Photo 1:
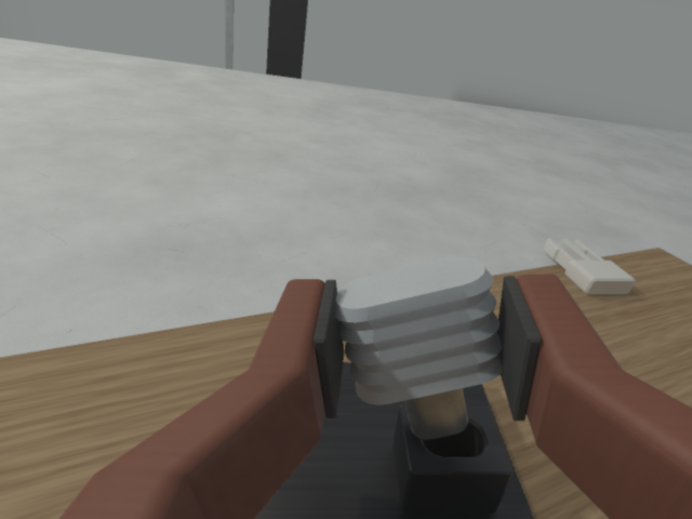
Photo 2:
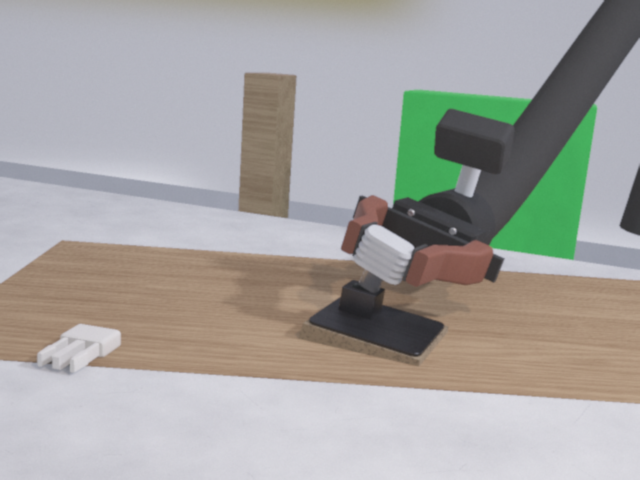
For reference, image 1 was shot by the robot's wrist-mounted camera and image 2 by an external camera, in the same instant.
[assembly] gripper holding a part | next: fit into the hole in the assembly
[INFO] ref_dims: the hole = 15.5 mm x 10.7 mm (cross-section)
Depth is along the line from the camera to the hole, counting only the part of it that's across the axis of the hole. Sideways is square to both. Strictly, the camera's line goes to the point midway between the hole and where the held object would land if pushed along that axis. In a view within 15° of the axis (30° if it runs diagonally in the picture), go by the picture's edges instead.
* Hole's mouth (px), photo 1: [453, 436]
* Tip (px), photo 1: [439, 423]
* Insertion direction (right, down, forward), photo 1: [-0.06, 0.85, 0.52]
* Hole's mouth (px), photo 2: [364, 287]
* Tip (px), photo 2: [368, 286]
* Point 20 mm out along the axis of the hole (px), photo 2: [369, 259]
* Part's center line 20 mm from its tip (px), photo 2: [379, 263]
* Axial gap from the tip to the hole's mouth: 2.5 mm
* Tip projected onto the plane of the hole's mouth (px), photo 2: [368, 289]
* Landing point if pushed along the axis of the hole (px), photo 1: [437, 429]
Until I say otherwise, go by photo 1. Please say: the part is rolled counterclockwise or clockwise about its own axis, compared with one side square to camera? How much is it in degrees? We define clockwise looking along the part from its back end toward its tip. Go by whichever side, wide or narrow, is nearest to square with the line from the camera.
4 degrees counterclockwise
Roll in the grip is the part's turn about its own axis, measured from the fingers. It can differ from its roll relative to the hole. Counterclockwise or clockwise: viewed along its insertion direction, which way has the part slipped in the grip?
It has slipped counterclockwise in the grip.
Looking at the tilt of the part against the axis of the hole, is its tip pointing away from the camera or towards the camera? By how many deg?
3 degrees towards
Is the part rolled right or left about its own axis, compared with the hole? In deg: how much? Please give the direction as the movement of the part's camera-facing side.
0 degrees
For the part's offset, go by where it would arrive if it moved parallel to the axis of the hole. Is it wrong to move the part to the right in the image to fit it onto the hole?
No
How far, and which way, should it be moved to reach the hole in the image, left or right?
4.0 mm right
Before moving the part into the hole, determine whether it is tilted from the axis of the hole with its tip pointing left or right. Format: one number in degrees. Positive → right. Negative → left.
20
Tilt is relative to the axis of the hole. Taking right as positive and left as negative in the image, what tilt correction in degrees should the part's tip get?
-20°
